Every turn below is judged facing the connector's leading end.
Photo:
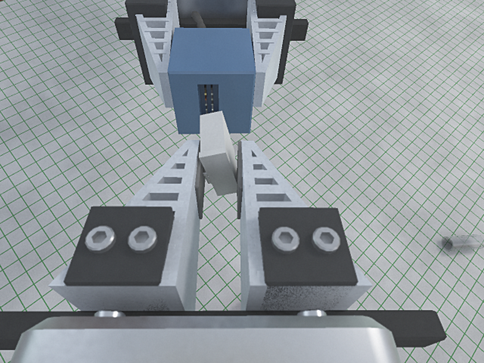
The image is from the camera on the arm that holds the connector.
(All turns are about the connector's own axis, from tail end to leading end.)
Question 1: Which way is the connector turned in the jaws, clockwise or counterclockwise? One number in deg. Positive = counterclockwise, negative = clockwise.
-13
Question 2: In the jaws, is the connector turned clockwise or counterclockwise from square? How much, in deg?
13 degrees clockwise
